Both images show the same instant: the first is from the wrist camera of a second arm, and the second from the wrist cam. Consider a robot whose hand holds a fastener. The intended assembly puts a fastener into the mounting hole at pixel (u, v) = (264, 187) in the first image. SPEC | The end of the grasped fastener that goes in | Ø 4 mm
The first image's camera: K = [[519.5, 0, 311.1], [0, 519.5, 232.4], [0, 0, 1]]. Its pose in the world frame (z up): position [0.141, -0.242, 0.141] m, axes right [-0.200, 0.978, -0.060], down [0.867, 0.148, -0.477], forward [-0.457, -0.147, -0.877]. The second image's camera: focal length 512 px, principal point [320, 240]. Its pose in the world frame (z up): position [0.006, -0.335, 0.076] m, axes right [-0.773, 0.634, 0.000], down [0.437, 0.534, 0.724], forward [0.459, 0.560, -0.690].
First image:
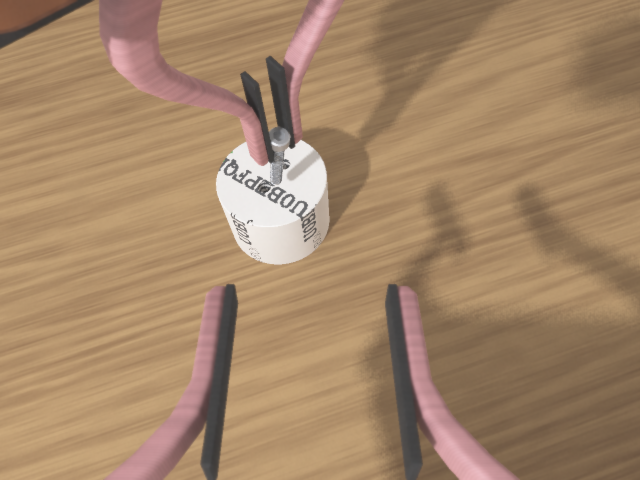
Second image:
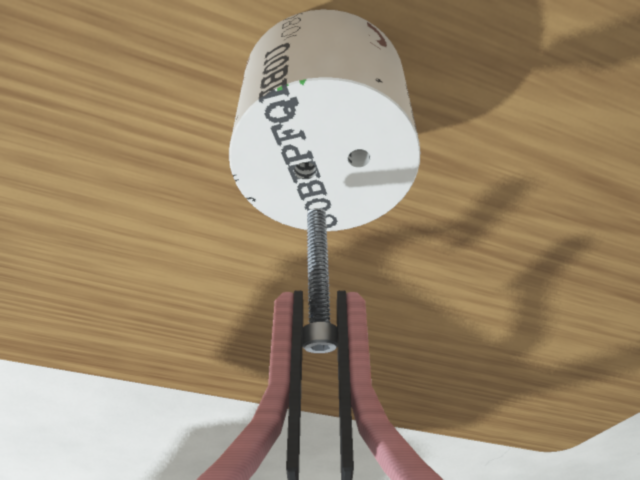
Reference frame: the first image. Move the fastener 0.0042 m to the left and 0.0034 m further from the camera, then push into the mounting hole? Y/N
No. Swing the fastener's rear end 7 degrees to the left and 10 degrees further from the camera, pivoting on its tip. Then make that move, and guide it straight in.
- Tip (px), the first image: [275, 180]
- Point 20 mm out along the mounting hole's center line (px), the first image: [255, 150]
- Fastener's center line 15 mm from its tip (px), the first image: [277, 158]
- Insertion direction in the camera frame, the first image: [0.06, 0.48, 0.88]
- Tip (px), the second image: [316, 213]
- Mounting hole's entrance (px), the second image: [305, 170]
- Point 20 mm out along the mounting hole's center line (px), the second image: [303, 242]
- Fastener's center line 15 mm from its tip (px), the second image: [318, 279]
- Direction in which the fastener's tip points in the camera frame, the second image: [-0.03, -0.85, 0.52]
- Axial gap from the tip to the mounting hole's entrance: 0.0073 m
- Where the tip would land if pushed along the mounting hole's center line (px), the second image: [316, 189]
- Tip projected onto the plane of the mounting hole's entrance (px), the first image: [278, 192]
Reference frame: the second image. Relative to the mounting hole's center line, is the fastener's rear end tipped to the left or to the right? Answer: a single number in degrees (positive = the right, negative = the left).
2
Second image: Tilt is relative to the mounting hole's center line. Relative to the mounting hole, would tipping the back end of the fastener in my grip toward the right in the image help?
No
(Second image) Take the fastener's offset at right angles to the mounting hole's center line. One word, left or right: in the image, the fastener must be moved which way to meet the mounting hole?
left
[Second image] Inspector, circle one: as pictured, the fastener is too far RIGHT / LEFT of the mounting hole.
Right
